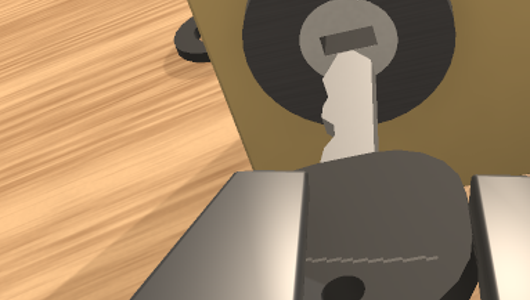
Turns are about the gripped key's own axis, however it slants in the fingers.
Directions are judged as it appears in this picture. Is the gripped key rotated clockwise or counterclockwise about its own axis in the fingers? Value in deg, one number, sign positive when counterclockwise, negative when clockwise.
15
